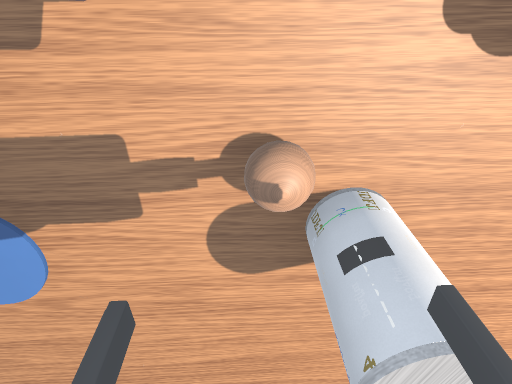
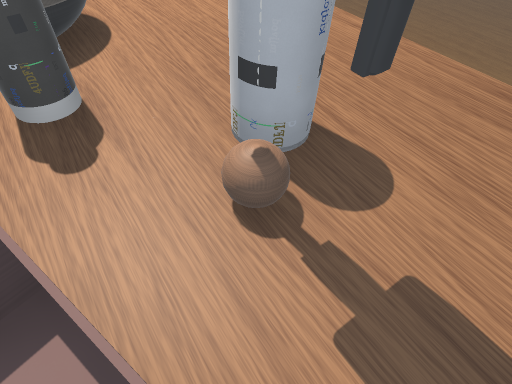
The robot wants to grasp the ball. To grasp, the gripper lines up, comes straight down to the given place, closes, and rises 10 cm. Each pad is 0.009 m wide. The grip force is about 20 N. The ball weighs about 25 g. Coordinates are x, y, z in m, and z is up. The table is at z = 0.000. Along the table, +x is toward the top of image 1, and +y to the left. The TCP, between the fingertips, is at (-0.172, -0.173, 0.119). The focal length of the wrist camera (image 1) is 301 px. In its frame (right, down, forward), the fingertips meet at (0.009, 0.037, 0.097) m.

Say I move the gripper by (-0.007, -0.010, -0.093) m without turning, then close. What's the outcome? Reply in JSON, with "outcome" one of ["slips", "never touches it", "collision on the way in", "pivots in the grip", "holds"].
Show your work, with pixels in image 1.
Open fingertips: (200, 187) and (361, 180)
Their height above the table: 0.026 m
Way in: clear.
The fingers overlap it by 0.017 m from their tips.
Width at the pads: 0.041 m
Once gripped, the pads press on it about 10° from head-on.
Weight: about 25 g
Center of mass: (279, 176), 0.003 m horizontally from the middle of where it's gripped
The pads can hold that.
Answer: {"outcome": "holds"}

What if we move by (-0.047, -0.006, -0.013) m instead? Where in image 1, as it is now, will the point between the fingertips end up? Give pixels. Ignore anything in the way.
(289, 350)

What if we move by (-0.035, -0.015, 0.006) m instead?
(321, 379)
